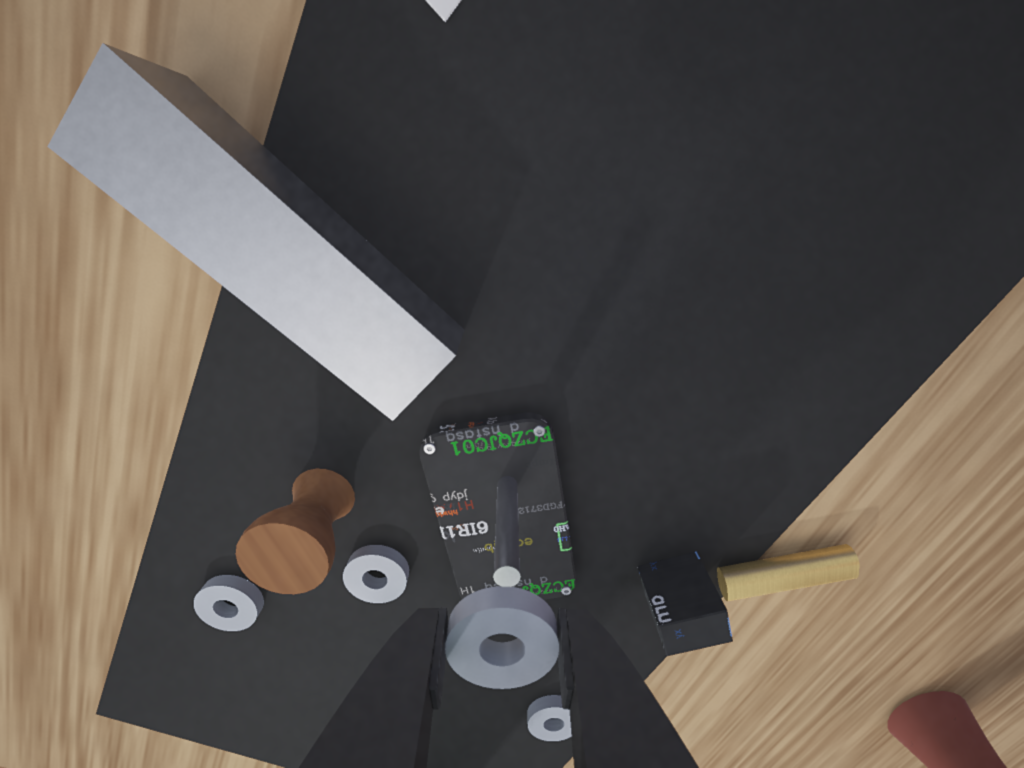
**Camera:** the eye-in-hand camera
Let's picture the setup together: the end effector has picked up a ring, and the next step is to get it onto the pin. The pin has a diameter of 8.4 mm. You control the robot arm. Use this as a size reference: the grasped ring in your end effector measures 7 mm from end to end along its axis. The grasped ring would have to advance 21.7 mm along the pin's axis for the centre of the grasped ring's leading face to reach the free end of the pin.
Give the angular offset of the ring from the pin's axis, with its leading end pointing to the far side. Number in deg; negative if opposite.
0
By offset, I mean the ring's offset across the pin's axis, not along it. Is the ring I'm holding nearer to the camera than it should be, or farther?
It's nearer than it should be.
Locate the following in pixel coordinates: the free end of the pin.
(506, 576)
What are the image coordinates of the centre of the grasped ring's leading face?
(502, 626)
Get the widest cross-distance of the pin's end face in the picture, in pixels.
27
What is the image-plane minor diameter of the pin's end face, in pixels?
20
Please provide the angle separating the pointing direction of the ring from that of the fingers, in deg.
11
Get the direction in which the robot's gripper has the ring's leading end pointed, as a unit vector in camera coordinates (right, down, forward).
[-0.01, -0.38, 0.92]
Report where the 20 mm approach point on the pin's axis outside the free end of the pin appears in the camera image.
(506, 632)
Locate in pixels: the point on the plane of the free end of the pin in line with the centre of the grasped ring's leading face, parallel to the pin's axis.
(503, 566)
